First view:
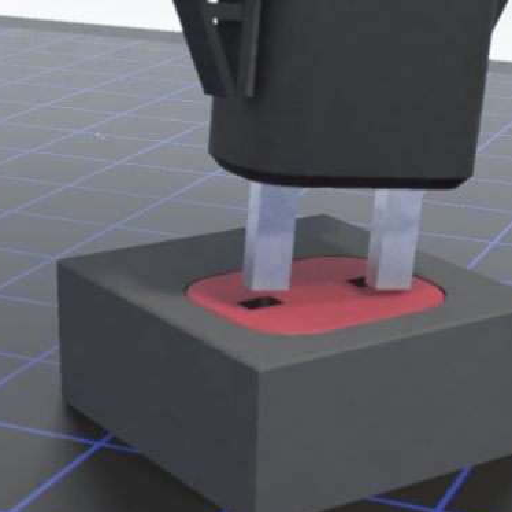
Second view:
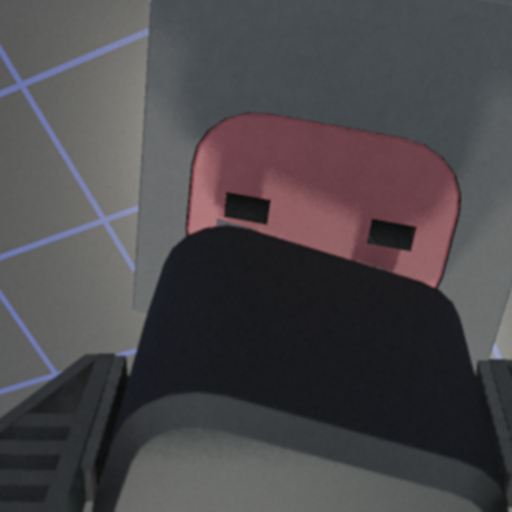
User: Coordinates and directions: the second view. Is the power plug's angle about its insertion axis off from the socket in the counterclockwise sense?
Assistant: No.
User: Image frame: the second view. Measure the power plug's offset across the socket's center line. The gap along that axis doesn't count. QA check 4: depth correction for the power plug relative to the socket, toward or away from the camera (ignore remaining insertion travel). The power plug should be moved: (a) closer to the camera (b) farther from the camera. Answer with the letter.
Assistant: a
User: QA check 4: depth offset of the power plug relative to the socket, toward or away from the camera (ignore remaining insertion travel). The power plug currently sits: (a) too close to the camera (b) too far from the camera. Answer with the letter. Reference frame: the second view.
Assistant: b
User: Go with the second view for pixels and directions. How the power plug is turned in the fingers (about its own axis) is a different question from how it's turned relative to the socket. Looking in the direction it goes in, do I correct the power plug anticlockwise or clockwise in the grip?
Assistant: anticlockwise
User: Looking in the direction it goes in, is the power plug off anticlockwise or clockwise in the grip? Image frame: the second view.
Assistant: clockwise
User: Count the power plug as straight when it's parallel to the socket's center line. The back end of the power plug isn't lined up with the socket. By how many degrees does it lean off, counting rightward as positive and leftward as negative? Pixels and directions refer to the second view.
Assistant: +6°
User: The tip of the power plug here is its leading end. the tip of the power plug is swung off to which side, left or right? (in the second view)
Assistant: left
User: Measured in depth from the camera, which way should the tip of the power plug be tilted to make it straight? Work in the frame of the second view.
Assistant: Toward the camera
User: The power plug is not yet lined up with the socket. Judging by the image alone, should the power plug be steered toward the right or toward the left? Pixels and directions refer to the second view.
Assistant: Toward the right
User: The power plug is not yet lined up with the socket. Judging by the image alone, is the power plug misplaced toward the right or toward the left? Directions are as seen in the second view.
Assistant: Toward the left
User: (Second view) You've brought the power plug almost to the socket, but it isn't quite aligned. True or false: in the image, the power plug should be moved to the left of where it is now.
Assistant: False
